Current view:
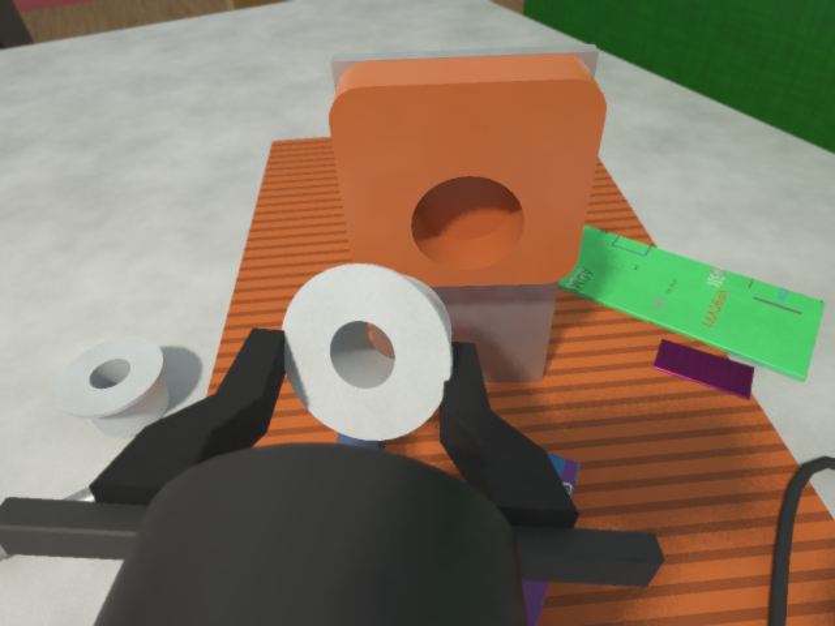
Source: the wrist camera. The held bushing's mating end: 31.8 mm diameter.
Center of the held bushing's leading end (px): (395, 330)
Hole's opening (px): (467, 226)
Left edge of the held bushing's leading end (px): (343, 327)
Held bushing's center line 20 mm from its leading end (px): (368, 350)
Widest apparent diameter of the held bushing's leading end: 115 px
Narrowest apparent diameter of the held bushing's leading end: 105 px
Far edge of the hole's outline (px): (465, 269)
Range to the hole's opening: 17.1 cm
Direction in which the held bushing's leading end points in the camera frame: [0.29, -0.20, 0.94]
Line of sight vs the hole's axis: 35.2°
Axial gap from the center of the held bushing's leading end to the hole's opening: 35.0 mm
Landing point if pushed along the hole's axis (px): (400, 252)
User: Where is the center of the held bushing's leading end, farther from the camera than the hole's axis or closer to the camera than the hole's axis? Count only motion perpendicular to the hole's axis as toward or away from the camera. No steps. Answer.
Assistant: Farther
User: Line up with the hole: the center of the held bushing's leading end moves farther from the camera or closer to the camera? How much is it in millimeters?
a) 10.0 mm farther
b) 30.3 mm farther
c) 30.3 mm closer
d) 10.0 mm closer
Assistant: d
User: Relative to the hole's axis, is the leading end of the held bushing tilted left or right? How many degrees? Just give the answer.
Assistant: Right, 15.5°
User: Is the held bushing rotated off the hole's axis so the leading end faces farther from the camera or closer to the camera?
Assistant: Farther
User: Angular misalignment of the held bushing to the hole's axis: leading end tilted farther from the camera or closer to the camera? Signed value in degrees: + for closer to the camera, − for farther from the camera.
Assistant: -31.6
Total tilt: 34.8°
